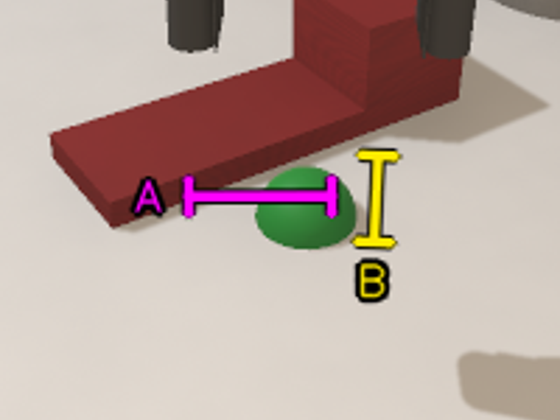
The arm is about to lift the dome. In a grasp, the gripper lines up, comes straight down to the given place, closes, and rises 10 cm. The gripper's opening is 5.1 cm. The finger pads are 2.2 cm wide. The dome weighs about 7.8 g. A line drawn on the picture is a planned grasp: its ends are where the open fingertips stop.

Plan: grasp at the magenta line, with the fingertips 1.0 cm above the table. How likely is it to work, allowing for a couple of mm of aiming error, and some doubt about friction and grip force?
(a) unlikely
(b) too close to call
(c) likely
a
